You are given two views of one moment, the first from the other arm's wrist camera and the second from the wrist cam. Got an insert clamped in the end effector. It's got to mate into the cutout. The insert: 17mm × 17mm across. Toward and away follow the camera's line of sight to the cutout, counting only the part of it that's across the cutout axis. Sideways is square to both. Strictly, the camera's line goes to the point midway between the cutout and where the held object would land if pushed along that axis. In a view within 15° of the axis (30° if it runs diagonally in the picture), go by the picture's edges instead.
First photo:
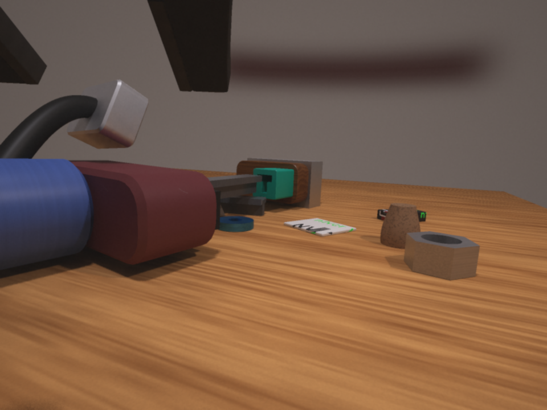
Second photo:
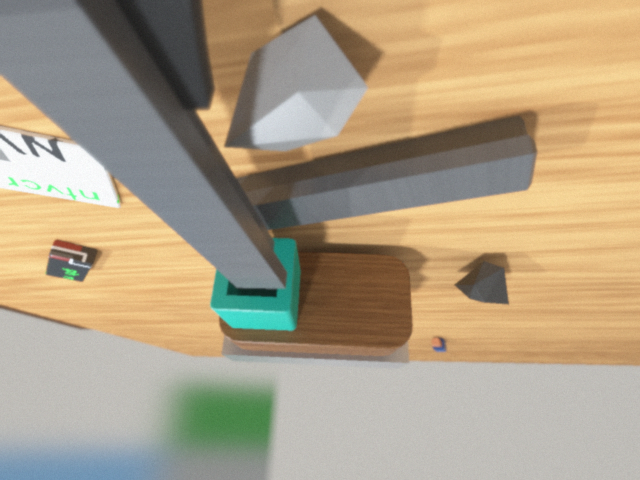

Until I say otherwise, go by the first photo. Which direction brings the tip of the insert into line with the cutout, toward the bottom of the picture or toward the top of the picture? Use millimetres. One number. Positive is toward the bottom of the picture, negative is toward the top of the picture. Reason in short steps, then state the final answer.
Tip at (254, 183), cutout at (264, 183)
Gap along the axis ≈ 8.6 mm
Pushed straight in, it lands at (260, 182)
Its miss has a component of 1.3 px toward the top of the picture
Scale that way ≈ 1.0 px/mm
Offset = 1.3 / 1.0 = 1.3 mm
So: 1.3
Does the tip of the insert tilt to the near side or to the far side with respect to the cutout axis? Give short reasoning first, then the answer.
Tip at (254, 183)
50 mm back along its center line: (225, 187)
If it were straight, that would be at (219, 186)
The difference has a component of 5.5 px to the near side
At about 0.85 px/mm, that's 5.5 / 0.85 = 6.5 mm
Its tail end leans asin(6.5 / 50) = 7° that way, so its tip points to the far side
So: far side
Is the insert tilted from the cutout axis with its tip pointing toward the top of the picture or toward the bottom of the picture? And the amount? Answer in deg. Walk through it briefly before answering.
Tip at (254, 183)
50 mm back along its center line: (225, 187)
If it were straight, that would be at (219, 186)
The difference has a component of 1.3 px toward the bottom of the picture
At about 1.17 px/mm, that's 1.3 / 1.17 = 1.1 mm
Its tail end leans asin(1.1 / 50) = 1° that way, so its tip points toward the top of the picture
So: up, 1°
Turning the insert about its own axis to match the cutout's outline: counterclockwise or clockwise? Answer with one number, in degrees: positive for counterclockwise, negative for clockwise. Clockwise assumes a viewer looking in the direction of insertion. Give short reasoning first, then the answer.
Across its tip, its midline runs from (254, 190) to (255, 176)
Matched to the cutout, that would run from (254, 190) to (254, 176)
So it's rolled about 1° clockwise
So: 1
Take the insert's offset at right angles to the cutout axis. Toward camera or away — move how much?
5.2 mm toward the camera.
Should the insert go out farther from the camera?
No
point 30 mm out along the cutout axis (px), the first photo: (245, 185)
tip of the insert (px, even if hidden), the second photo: (265, 265)
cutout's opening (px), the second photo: (254, 272)
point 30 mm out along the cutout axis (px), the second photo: (237, 238)
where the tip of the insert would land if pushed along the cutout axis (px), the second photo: (268, 274)
